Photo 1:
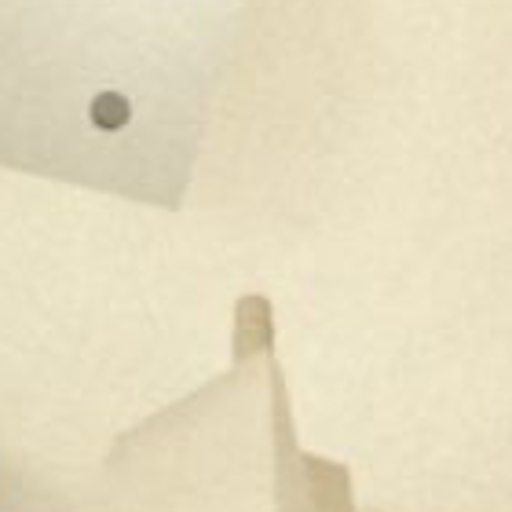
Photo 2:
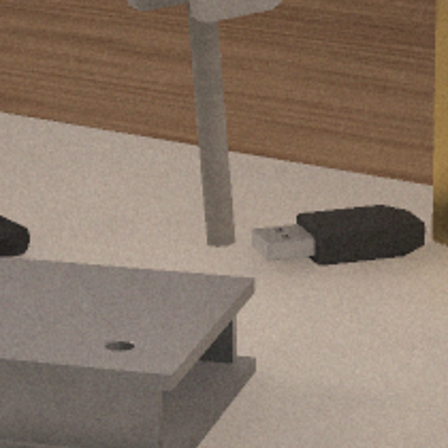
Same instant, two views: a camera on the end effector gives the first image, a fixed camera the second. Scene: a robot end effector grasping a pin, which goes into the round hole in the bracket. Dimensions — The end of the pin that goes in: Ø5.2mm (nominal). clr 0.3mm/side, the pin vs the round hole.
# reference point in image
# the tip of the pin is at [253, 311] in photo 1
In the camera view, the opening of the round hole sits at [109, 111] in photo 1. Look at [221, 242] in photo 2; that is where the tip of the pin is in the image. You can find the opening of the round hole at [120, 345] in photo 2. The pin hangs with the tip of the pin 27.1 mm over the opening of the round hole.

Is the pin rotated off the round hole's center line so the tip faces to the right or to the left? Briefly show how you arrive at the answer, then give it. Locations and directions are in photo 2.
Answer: Tip at [221, 242]
30 mm back along its center line: [207, 80]
If it were straight, that would be at [219, 81]
The difference has a component of 11.5 px to the left
At about 5.65 px/mm, that's 11.5 / 5.65 = 2.0 mm
Its rear end leans asin(2.0 / 30) = 4° that way, so its tip points to the right
Final answer: Right
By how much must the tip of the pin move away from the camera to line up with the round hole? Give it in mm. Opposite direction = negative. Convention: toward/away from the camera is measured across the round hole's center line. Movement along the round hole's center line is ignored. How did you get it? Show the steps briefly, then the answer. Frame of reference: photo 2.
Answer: Photo 2: tip at [221, 242], round hole at [120, 345]
Photo 1: tip at [253, 311], round hole at [109, 111]
Let g be the gap along the axis, d the offset away from photo 2's camera, and s the offset to the right in photo 2
s ≈ 19.3 mm
In photo 2 it looks 18.0 mm out along the axis: 0.94 g + 0.35 d - 0.01 s = 18.0
In photo 1 it looks 22.0 mm out along the axis: 0.26 g - 0.94 d - 0.24 s = 22.0
Solving: g = 27.1 mm, d = -20.8 mm
Final answer: 20.8
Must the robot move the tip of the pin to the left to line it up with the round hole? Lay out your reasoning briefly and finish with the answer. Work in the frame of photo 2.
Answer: Tip at [221, 242], round hole at [120, 345]
Gap along the axis ≈ 27.1 mm
Pushed straight in, it lands at [223, 382]
Its miss has a component of 102.3 px to the right
Scale that way ≈ 5.3 px/mm
Offset = 102.3 / 5.3 = 19.3 mm
Final answer: Yes
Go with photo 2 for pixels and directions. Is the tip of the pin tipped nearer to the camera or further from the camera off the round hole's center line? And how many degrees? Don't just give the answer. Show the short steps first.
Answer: Tip at [221, 242]
30 mm back along its center line: [207, 80]
If it were straight, that would be at [219, 81]
The difference has a component of 1.9 px further from the camera
At about 1.4 px/mm, that's 1.9 / 1.4 = 1.4 mm
Its rear end leans asin(1.4 / 30) = 3° that way, so its tip points nearer to the camera
Final answer: Nearer, 3°
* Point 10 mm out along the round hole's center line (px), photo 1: [106, 129]
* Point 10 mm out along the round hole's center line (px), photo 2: [118, 296]
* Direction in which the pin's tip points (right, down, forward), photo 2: [0.09, 0.96, 0.28]
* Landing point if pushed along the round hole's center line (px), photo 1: [241, 237]
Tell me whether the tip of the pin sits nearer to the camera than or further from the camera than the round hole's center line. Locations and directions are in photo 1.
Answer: Further
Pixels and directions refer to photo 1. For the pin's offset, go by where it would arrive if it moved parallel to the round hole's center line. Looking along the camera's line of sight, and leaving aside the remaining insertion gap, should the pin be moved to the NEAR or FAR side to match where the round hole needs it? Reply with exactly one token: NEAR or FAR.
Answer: NEAR
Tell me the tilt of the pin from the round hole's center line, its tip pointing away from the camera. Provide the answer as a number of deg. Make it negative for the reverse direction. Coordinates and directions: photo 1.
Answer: 3
